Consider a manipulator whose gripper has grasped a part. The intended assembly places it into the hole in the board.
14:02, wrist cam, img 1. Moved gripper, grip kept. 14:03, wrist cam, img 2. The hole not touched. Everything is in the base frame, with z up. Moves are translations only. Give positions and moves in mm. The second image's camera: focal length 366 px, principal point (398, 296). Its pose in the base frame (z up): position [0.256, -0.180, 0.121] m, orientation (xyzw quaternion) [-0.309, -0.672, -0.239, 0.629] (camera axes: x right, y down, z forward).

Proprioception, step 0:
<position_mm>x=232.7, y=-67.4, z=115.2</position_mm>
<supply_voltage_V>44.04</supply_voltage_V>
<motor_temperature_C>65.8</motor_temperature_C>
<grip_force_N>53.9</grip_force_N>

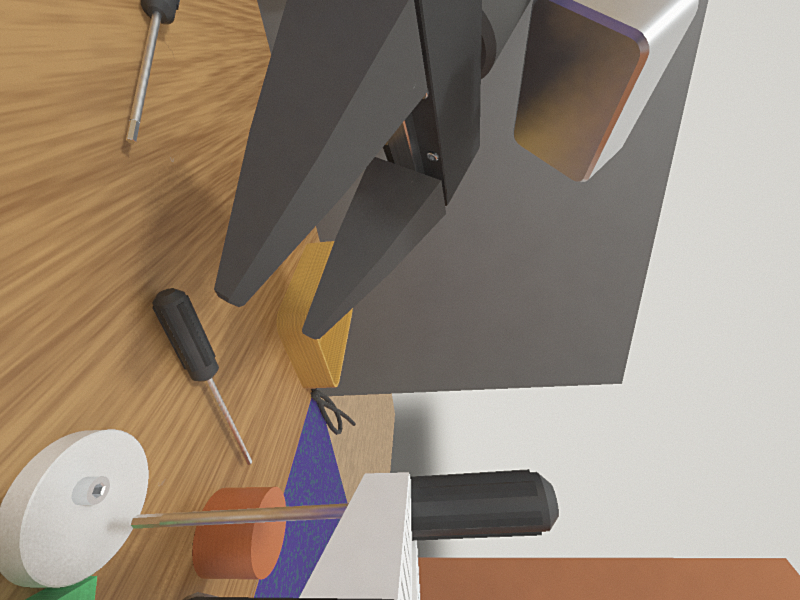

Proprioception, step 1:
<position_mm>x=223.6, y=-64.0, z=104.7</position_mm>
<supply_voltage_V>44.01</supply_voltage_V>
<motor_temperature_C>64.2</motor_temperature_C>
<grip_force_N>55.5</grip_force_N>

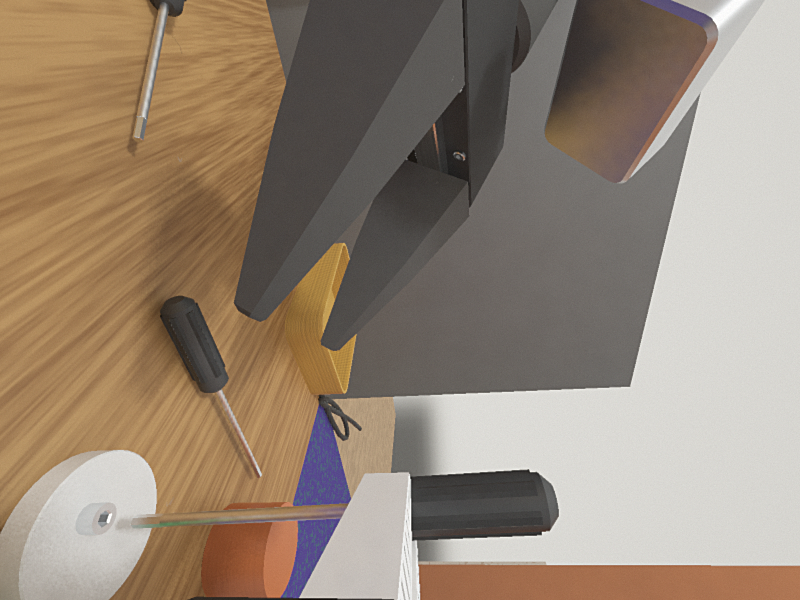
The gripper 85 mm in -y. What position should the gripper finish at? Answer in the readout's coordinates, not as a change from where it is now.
x=223.6, y=-149.0, z=104.7
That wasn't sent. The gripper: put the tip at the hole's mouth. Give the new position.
x=223.1, y=-66.1, z=95.8
